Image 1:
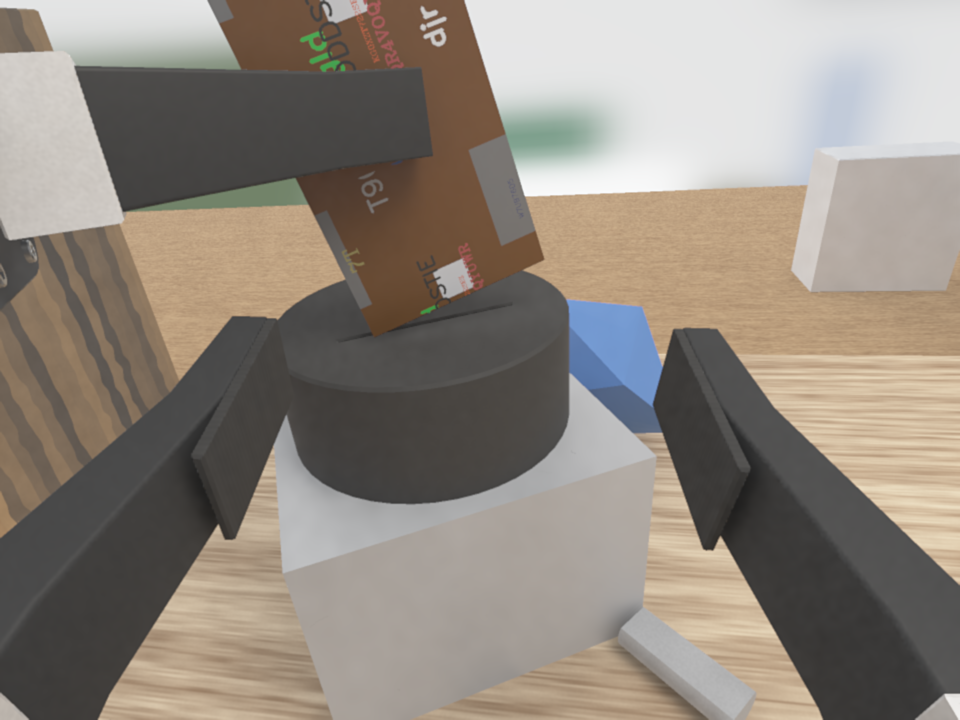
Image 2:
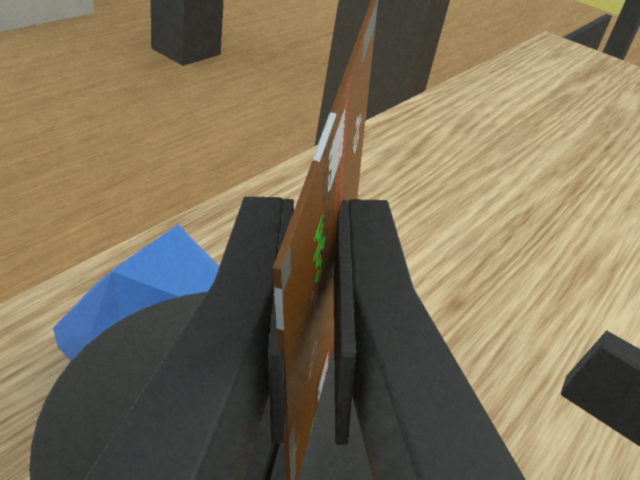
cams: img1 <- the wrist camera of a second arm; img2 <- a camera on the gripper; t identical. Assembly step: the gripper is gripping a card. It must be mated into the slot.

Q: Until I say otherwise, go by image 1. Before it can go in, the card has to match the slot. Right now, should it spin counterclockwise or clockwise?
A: counterclockwise

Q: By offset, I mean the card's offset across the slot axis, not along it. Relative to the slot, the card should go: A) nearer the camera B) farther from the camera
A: B

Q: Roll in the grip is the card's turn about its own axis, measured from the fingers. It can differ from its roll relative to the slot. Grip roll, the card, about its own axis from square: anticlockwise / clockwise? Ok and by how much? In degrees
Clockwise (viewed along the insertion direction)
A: 13 degrees clockwise

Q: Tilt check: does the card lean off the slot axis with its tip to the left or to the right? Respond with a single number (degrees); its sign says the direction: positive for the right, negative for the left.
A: 15

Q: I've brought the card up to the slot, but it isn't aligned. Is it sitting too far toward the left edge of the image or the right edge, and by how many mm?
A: The right edge, 10.0 mm
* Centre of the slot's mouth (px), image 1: (429, 321)
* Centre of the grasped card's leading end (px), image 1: (460, 297)
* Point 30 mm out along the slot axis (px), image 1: (416, 222)
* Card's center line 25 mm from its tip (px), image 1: (428, 216)
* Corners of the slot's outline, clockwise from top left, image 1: (341, 339), (508, 303), (510, 304), (342, 340)
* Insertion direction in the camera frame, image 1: [0.07, 0.87, 0.48]
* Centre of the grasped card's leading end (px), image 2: (320, 387)
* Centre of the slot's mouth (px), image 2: (280, 431)
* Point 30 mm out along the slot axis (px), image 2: (296, 346)
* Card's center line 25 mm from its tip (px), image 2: (323, 335)
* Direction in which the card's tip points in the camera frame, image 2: [-0.02, 0.61, 0.79]
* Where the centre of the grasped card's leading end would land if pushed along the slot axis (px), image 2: (315, 409)
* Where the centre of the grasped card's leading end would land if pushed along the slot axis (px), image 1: (463, 323)
